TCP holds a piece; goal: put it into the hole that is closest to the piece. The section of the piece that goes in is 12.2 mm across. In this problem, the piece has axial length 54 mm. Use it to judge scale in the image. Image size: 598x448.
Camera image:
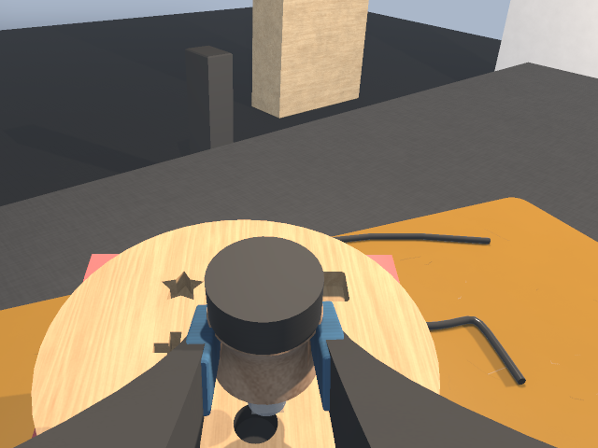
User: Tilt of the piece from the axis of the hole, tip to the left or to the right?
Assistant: right

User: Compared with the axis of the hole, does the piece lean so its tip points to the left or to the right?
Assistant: right

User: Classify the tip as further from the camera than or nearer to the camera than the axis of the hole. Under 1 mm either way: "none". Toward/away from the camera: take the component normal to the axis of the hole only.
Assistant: further

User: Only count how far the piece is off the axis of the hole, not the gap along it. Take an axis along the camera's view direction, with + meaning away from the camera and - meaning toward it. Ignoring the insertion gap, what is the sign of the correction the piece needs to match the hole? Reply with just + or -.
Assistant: -
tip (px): x=266, y=399
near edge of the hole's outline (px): x=254, y=443
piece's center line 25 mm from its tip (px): x=265, y=349
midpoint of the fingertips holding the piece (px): x=265, y=325
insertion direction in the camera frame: [-0.06, 0.77, 0.63]
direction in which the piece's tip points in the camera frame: [-0.03, 0.77, 0.64]
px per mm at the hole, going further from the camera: 2.9
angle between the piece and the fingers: 62°
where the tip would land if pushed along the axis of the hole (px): x=266, y=411
